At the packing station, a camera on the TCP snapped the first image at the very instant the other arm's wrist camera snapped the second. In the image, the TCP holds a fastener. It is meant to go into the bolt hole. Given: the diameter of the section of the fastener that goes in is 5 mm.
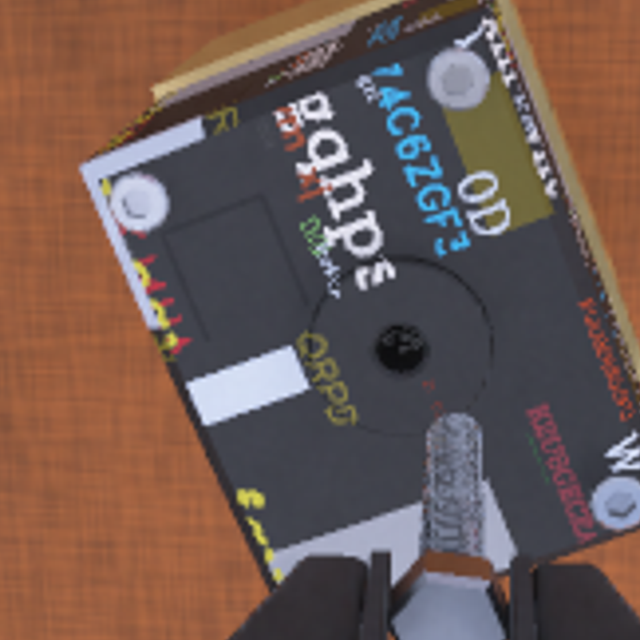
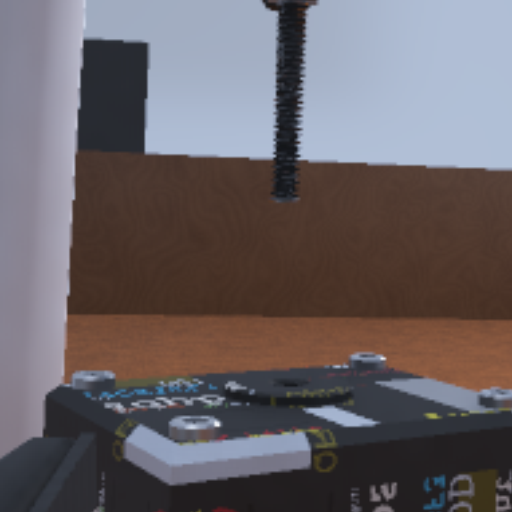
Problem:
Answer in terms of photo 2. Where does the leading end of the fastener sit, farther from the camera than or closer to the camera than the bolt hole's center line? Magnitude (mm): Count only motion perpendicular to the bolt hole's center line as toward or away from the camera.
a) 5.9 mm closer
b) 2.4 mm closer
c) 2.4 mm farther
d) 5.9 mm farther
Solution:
d
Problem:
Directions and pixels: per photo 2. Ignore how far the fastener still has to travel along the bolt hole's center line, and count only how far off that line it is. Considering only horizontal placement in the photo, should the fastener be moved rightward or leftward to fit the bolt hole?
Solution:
It should be moved rightward.
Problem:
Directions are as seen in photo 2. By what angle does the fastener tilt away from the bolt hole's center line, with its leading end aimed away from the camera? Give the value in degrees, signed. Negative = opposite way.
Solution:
0.0
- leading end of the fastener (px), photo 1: x=454, y=437
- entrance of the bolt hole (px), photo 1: x=400, y=351
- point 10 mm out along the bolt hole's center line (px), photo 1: x=395, y=382
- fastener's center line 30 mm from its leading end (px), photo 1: x=449, y=591
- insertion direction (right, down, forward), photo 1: [0.02, -0.20, 0.98]
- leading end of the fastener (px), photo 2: x=284, y=201
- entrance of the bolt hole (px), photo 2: x=288, y=382
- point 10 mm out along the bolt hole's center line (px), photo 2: x=291, y=316
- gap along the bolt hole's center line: 27.4 mm
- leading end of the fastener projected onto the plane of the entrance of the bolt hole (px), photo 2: x=276, y=375
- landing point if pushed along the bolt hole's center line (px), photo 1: x=457, y=342
